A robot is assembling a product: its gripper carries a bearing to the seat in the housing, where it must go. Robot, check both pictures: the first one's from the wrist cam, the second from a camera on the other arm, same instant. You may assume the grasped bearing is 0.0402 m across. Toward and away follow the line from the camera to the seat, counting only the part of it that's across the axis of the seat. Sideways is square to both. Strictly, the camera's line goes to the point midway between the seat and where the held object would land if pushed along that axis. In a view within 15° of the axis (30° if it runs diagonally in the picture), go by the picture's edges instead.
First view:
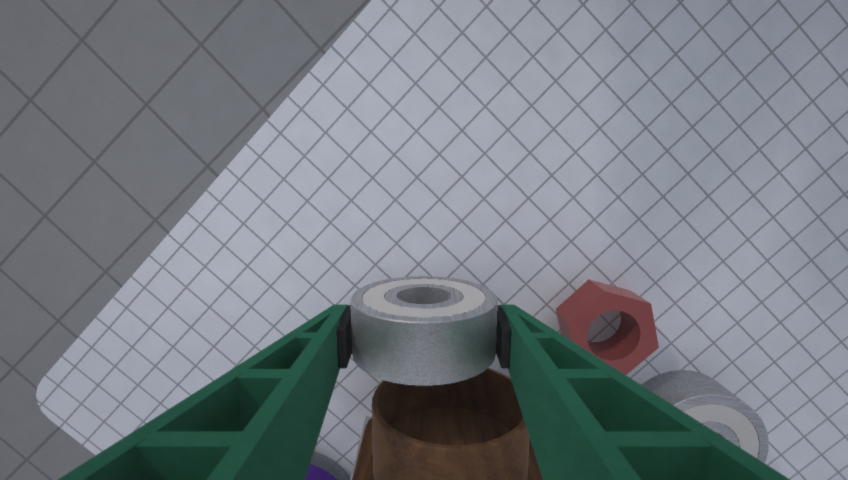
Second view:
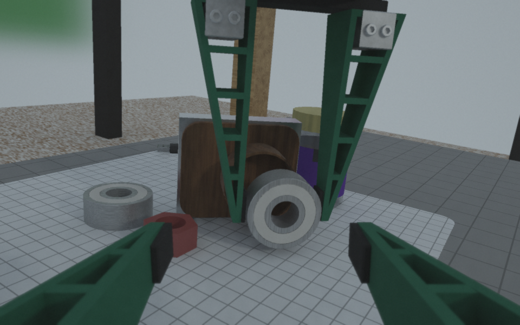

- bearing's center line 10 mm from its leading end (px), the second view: (282, 210)
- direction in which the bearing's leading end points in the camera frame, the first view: [0.00, 0.98, 0.18]
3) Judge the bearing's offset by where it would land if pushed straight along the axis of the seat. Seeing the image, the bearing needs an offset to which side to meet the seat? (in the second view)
The left
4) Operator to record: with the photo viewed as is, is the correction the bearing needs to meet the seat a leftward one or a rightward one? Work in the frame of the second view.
Leftward
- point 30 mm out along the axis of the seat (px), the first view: (451, 293)
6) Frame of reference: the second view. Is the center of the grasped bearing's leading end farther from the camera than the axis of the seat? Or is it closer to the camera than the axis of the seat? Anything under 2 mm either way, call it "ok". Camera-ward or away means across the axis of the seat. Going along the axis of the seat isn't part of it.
farther
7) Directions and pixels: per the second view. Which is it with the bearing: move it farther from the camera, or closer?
Move it closer to the camera, 8.1 mm.
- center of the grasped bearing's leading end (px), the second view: (277, 203)
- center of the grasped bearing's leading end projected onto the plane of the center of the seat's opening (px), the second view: (273, 195)
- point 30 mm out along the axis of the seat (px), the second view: (273, 207)
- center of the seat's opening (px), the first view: (450, 397)
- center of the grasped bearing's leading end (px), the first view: (423, 348)
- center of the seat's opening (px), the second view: (261, 187)
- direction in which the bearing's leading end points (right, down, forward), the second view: [-0.20, -0.28, 0.94]
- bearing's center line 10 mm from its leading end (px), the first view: (424, 315)
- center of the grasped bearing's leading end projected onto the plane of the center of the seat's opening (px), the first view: (423, 388)
